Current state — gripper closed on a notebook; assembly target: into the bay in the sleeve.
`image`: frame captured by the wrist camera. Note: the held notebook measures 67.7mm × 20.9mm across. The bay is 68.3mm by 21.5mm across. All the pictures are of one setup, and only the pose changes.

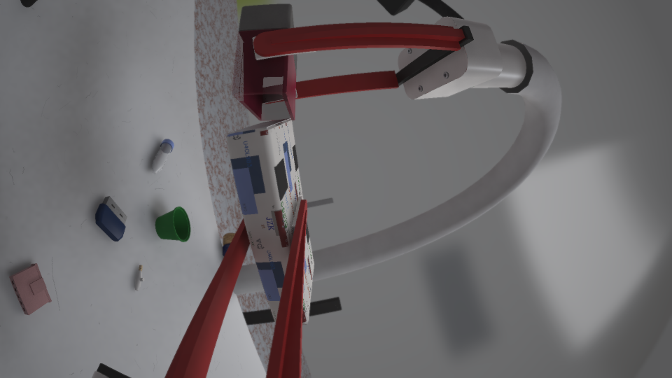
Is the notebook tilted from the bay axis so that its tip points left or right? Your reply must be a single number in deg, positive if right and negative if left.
-10
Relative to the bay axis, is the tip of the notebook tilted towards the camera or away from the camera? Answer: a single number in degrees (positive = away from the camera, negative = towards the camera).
-12
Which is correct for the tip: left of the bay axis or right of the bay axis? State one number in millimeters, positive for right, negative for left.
-2.7
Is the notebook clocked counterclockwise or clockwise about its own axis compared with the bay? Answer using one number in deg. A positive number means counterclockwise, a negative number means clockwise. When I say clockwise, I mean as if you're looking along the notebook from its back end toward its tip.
6

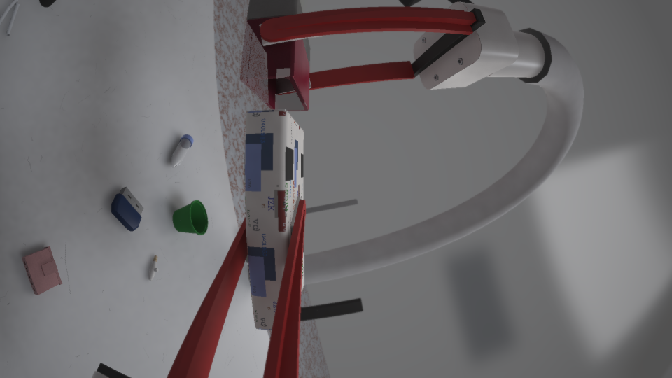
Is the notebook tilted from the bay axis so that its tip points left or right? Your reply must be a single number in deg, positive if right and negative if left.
0
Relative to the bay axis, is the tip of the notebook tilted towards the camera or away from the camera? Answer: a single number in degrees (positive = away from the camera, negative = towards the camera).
0
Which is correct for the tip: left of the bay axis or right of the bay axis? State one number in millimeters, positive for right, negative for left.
0.0
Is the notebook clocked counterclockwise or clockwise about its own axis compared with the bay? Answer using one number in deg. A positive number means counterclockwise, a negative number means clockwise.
0

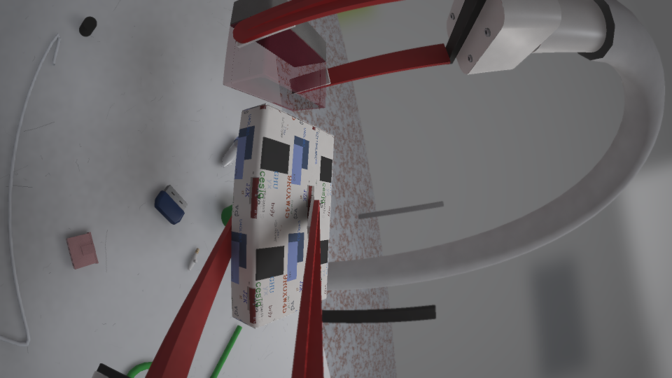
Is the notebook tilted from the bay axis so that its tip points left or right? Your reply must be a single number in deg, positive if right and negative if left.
4
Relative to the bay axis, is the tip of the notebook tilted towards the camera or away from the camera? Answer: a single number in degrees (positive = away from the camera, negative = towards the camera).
8
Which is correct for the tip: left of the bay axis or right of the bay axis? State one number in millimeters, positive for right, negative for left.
7.1
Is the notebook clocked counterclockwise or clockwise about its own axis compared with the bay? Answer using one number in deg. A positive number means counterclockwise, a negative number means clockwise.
11

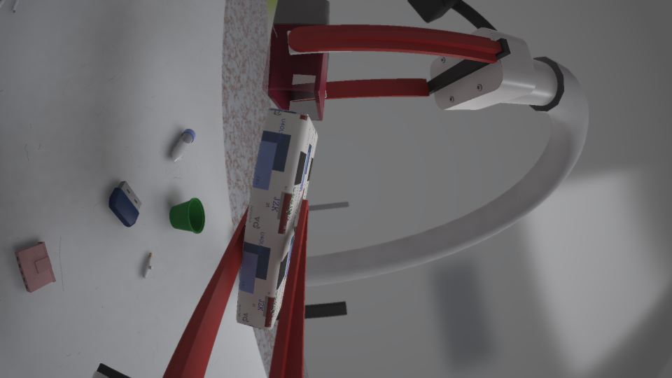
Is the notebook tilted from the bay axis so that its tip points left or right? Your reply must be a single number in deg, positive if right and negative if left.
6
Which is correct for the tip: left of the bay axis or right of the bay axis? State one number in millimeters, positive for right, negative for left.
0.5
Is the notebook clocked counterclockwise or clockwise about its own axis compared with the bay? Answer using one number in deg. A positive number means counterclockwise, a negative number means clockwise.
2

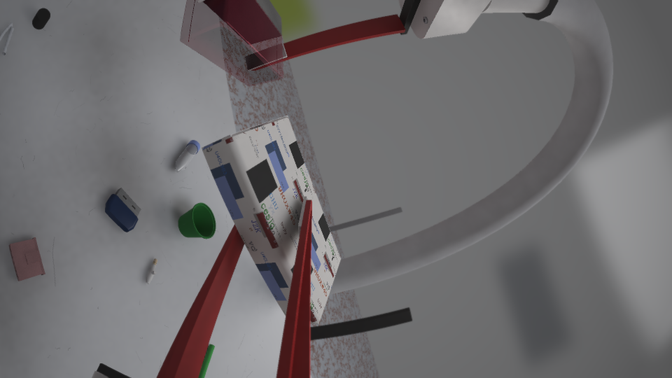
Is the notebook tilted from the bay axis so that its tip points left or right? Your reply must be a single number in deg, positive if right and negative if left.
-18
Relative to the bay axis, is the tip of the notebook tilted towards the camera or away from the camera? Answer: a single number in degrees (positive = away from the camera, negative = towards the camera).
-12
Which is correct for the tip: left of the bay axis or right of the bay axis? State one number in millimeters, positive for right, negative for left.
5.7
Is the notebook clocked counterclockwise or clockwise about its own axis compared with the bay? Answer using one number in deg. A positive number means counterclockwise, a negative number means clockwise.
7

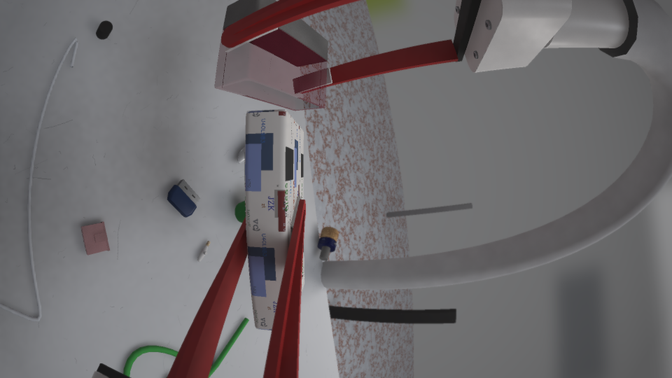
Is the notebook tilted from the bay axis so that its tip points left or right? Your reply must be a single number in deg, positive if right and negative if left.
-1
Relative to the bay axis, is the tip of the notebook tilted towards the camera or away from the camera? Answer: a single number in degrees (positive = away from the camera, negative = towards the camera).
1
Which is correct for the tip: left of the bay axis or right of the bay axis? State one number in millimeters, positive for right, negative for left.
2.9
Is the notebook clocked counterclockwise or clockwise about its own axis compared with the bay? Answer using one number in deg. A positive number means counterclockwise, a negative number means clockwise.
-27
